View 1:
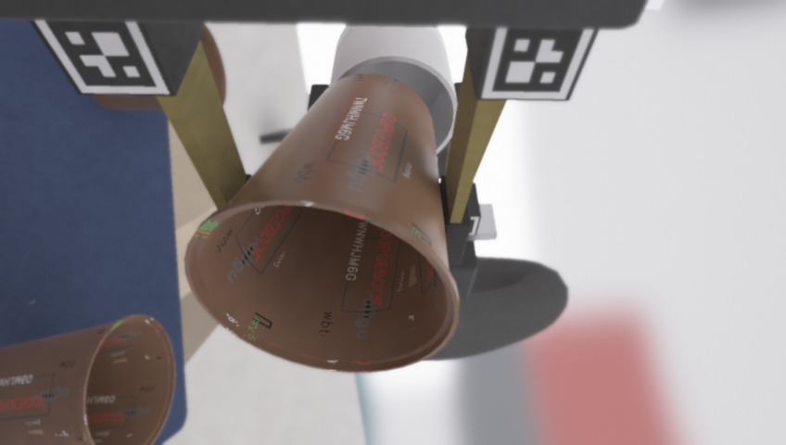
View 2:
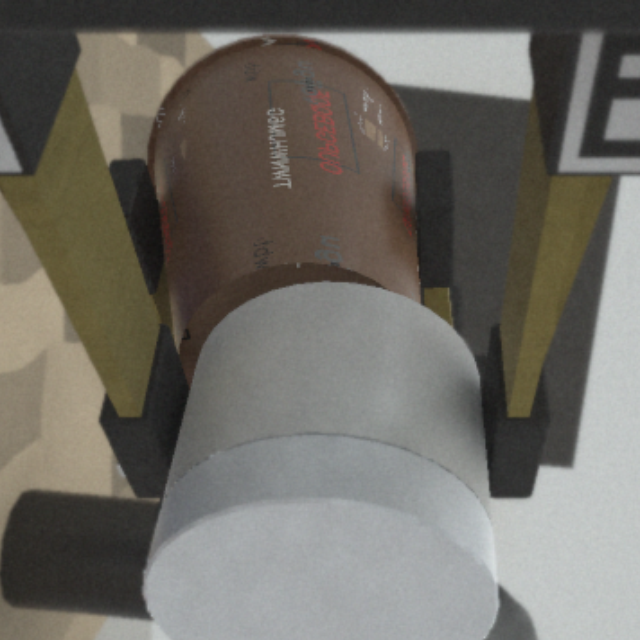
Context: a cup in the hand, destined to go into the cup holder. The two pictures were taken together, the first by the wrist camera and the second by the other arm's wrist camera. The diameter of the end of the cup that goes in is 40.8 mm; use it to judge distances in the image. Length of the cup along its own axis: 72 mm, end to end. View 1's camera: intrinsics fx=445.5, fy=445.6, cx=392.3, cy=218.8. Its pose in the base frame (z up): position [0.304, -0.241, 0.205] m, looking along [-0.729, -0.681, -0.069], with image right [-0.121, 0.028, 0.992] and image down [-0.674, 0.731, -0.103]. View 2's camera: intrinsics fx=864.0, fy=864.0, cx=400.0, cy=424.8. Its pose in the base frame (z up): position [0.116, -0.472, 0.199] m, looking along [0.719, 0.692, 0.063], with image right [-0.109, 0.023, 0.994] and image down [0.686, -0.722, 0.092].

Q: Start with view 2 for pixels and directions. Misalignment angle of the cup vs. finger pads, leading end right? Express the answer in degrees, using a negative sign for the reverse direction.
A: 8
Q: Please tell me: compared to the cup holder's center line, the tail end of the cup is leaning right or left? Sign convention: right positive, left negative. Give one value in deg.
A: -8
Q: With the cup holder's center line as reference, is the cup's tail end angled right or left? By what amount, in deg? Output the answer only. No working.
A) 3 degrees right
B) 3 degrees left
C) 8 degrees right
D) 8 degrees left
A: D
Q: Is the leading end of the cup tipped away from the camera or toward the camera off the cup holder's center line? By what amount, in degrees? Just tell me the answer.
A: 5 degrees toward
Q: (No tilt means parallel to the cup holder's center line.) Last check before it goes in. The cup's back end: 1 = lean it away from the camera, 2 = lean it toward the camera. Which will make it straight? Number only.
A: 2
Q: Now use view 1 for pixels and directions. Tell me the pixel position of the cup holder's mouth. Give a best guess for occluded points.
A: (391, 118)
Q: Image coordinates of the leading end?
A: (373, 130)
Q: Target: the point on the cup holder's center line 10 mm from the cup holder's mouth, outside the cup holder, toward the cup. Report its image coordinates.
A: (392, 136)
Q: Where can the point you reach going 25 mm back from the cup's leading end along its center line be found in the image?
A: (359, 176)
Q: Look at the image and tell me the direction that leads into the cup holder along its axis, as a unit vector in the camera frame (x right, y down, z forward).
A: [-0.01, -0.73, 0.68]
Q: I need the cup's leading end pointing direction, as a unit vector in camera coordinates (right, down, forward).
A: [0.13, -0.68, 0.72]
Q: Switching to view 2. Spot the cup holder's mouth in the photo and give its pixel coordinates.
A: (338, 396)
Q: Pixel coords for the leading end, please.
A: (303, 368)
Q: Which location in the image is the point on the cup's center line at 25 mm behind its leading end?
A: (296, 285)
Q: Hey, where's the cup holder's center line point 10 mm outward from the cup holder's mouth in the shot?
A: (342, 355)
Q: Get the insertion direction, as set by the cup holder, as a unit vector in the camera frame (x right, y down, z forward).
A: [0.00, 0.72, -0.69]
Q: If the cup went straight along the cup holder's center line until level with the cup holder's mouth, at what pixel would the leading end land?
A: (299, 395)
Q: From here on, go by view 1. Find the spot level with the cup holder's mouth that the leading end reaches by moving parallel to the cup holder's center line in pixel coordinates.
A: (373, 119)
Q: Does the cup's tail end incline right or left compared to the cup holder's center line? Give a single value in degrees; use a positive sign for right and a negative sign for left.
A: -8
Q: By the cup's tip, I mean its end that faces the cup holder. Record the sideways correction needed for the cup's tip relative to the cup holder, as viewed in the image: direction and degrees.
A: Left, 8°
